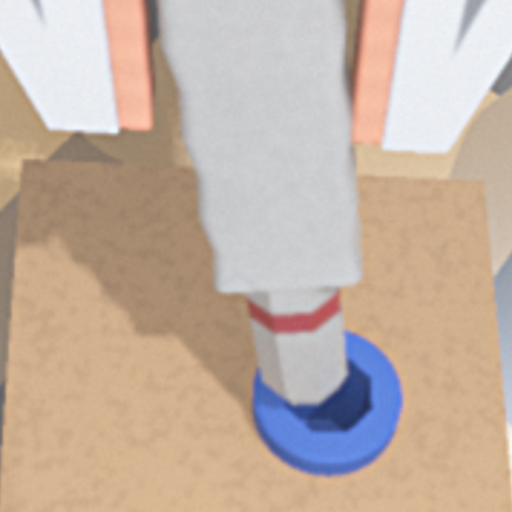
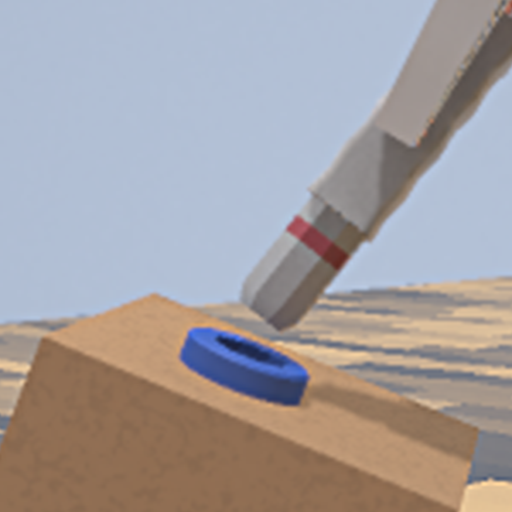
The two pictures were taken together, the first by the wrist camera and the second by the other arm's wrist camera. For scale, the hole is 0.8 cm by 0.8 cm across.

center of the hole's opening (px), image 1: [328, 391]
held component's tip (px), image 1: [306, 380]
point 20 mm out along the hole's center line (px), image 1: [353, 266]
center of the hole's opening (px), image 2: [251, 351]
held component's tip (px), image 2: [260, 316]
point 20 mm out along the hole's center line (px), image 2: [319, 181]
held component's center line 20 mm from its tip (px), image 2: [373, 175]
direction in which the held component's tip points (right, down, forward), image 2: [-0.62, 0.78, -0.04]
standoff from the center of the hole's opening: 0.0036 m
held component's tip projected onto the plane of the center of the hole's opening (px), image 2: [248, 346]
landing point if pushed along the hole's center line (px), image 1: [303, 398]
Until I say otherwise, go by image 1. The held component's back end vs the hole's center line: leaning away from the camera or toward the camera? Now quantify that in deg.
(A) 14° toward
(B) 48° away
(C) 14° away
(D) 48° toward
C
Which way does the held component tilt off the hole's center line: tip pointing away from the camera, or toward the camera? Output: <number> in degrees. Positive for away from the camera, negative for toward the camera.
-14
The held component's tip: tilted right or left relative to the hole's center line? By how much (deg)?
right, 12°
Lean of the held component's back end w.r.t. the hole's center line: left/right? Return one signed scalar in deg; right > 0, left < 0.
-12
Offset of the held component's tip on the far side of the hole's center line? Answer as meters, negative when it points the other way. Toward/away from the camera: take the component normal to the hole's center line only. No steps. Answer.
-0.0012
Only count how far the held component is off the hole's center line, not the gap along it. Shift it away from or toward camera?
Away
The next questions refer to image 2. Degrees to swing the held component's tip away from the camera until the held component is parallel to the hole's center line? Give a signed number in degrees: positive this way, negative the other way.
8
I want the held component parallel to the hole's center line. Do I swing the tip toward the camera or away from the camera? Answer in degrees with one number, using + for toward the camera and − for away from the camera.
-8
